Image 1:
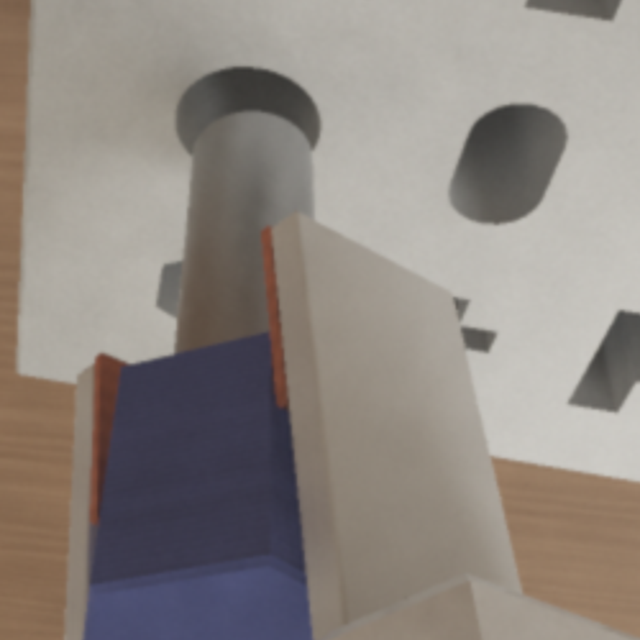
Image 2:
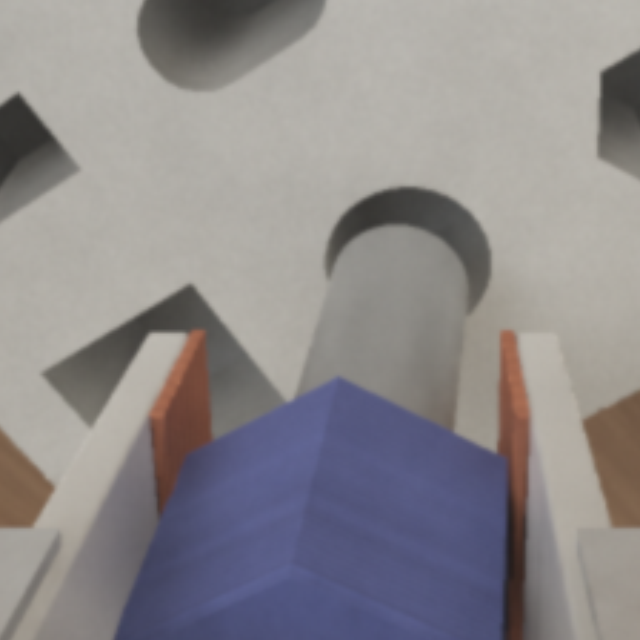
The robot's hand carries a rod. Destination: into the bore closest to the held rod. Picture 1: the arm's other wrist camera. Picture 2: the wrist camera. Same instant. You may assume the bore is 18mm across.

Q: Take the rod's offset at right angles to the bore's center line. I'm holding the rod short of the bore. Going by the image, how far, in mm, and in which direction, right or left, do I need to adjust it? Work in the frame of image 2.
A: 0.9 mm, right
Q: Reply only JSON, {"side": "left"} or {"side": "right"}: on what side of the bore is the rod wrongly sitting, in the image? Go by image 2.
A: {"side": "left"}
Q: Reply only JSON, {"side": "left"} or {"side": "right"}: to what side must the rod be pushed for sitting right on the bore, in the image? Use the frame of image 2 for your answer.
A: {"side": "right"}
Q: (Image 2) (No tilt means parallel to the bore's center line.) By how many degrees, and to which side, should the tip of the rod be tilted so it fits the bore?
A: 4° to the left
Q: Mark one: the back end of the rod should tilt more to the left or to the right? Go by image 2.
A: right
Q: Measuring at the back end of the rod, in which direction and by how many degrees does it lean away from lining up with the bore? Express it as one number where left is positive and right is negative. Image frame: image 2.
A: +4°
